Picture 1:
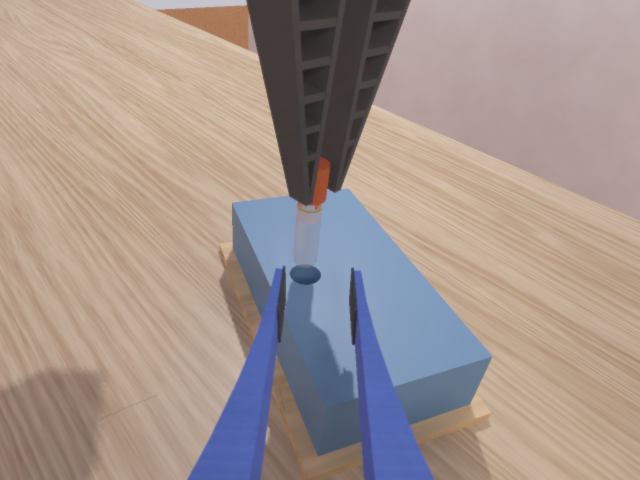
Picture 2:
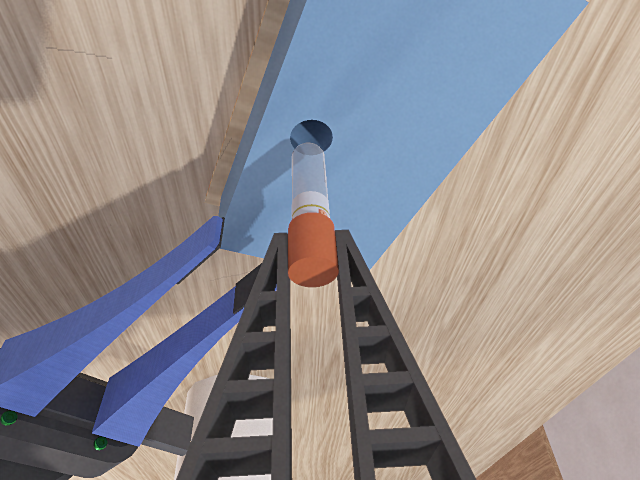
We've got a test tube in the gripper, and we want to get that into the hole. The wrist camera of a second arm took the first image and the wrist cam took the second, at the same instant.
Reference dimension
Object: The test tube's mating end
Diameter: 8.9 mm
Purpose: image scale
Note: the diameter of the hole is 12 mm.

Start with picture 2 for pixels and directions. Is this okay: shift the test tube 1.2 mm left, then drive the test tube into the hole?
Not yet. That move goes the wrong way. Move the test tube 1.2 mm right. Then slide it straight in.
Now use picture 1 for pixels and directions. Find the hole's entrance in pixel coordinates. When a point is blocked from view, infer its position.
[305, 274]
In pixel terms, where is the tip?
[304, 260]
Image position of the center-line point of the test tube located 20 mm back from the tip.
[308, 215]
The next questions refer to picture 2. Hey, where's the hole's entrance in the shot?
[311, 138]
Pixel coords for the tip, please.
[308, 154]
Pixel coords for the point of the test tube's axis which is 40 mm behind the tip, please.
[313, 272]
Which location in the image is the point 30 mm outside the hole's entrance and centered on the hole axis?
[315, 214]
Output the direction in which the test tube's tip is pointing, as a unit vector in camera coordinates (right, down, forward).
[-0.05, -0.75, 0.66]
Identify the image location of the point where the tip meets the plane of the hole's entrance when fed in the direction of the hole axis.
[307, 138]
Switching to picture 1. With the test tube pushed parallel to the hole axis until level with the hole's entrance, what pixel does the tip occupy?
[303, 275]
